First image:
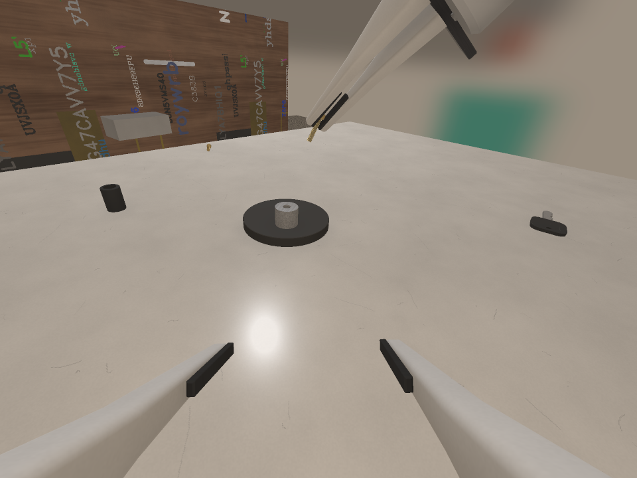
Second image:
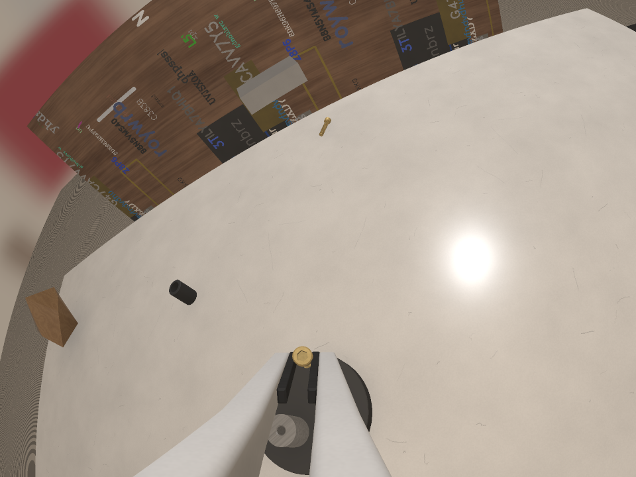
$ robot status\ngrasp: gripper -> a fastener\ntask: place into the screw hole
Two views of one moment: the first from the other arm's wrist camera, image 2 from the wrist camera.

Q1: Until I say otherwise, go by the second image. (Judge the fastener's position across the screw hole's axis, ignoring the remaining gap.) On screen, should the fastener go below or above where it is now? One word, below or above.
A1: below

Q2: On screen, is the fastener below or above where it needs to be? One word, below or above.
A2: above

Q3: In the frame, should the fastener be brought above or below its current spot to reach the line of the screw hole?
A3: Below

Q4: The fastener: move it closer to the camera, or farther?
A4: Farther

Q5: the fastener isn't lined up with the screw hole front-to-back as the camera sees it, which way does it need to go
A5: back, away from the camera

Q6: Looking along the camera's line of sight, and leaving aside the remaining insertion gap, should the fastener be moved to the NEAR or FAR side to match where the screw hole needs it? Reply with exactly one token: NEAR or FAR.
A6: FAR

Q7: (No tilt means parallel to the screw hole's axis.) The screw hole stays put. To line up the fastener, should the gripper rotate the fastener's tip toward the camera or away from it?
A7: Rotate the tip 24° toward the camera.

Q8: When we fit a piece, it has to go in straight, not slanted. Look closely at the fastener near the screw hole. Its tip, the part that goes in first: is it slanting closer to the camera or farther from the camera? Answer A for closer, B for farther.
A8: B

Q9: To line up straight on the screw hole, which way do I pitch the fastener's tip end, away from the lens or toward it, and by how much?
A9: Toward the lens, 24°

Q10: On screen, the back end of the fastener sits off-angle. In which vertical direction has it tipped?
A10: Down

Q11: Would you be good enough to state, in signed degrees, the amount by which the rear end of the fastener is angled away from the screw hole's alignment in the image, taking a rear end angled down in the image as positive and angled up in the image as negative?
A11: +3°
